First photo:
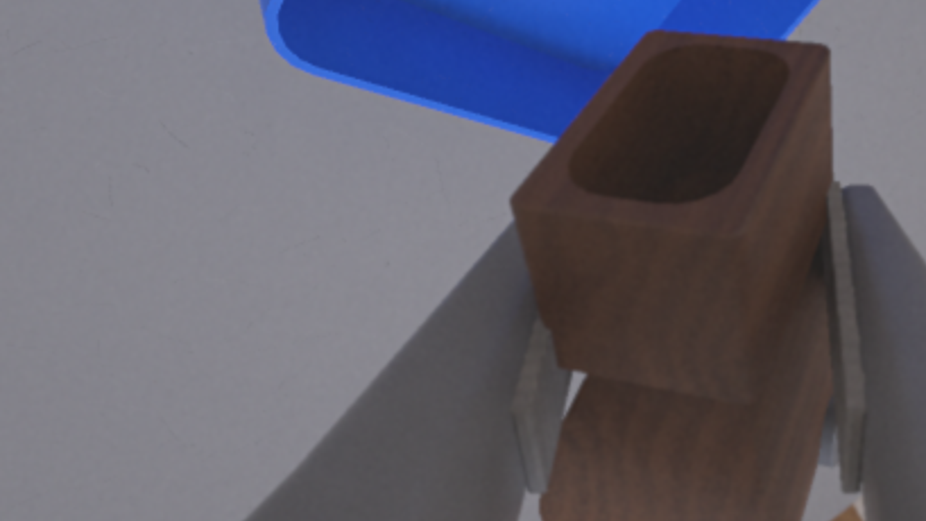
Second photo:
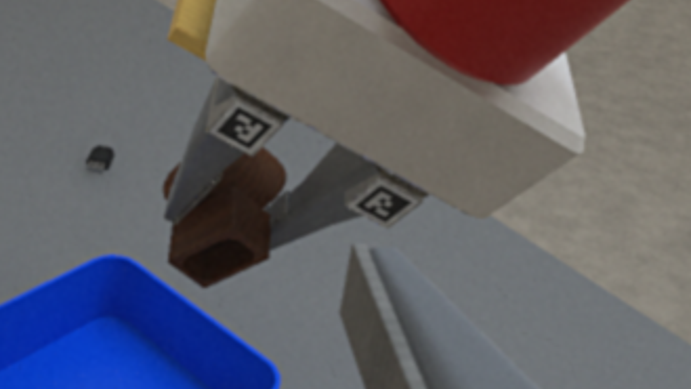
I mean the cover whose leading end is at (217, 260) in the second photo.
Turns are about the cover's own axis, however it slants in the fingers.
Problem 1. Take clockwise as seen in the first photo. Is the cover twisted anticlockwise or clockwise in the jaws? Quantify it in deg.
16° clockwise
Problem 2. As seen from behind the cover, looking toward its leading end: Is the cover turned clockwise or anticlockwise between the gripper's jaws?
anticlockwise
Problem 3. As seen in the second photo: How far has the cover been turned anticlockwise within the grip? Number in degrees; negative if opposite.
-16
